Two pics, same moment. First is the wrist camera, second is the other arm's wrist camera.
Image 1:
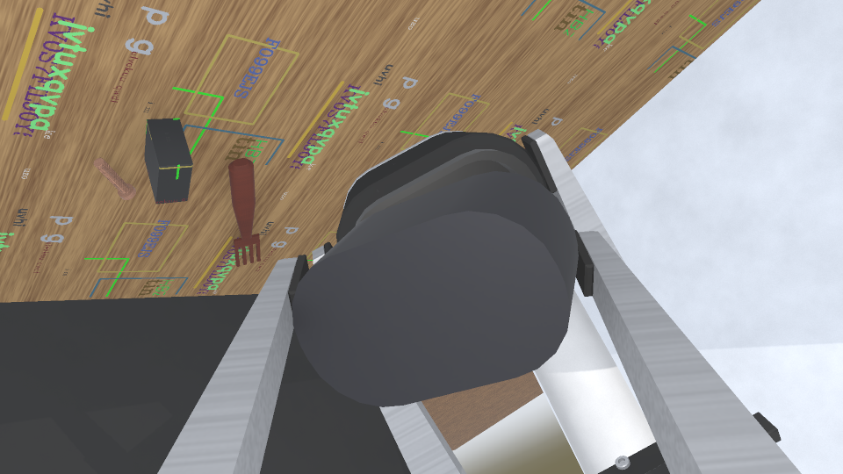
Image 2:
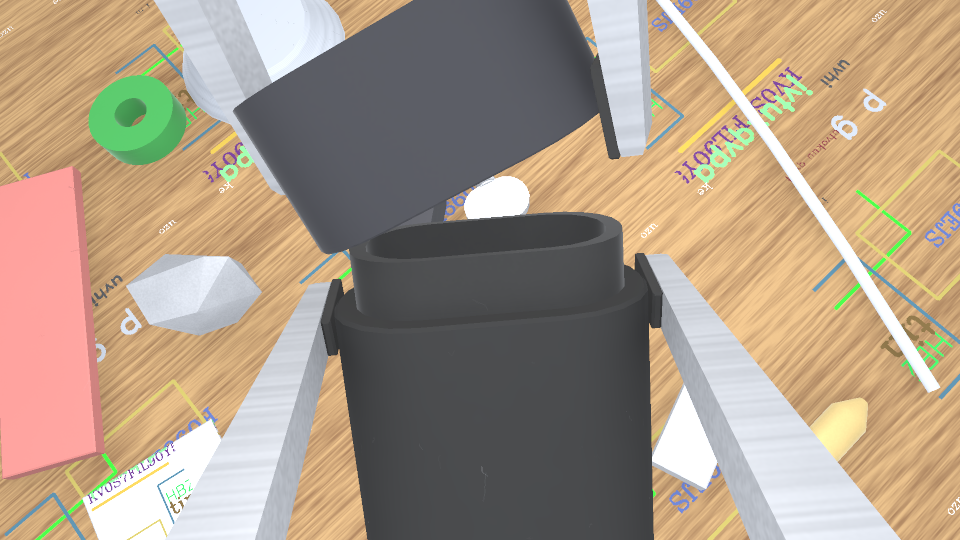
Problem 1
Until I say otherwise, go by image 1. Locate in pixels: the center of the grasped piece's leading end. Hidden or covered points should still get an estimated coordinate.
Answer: (454, 262)
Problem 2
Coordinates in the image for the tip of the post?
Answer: (449, 230)
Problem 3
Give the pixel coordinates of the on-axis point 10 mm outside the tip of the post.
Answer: (454, 237)
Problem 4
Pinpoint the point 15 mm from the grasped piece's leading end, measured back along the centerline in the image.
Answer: (436, 291)
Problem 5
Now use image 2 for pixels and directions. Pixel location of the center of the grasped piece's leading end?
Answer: (463, 172)
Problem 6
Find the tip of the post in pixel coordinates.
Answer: (485, 234)
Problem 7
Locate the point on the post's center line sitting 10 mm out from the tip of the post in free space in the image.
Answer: (480, 177)
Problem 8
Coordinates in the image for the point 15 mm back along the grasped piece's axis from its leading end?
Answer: (417, 89)
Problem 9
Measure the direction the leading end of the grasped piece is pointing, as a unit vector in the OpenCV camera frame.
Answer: [0.48, 0.84, 0.26]
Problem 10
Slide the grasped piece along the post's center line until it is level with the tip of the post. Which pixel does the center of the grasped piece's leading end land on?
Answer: (470, 242)
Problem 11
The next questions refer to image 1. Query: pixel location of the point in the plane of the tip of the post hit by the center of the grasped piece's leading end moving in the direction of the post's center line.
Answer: (447, 251)
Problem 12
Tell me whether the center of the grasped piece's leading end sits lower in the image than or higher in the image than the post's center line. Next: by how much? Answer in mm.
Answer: 5 mm lower
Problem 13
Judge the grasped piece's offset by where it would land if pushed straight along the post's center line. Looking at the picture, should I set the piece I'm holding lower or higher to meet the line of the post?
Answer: higher
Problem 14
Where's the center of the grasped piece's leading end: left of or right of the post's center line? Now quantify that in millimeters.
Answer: 0 mm
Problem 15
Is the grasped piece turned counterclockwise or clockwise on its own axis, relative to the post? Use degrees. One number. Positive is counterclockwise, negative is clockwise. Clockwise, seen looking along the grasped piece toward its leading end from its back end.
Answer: -4
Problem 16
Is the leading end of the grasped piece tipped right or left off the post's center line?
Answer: right
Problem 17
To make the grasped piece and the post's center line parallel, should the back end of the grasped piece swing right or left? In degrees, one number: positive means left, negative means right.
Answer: -20
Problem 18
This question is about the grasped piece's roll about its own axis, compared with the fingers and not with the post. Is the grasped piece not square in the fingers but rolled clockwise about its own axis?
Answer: no
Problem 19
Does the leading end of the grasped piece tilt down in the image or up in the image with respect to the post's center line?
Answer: up
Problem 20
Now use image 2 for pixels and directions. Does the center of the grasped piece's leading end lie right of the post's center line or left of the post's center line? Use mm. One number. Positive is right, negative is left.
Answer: -3
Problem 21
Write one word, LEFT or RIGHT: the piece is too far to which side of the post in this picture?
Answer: LEFT
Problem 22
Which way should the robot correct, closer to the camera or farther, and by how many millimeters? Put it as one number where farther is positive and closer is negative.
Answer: +4 mm
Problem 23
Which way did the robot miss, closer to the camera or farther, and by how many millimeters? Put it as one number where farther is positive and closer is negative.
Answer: -4 mm
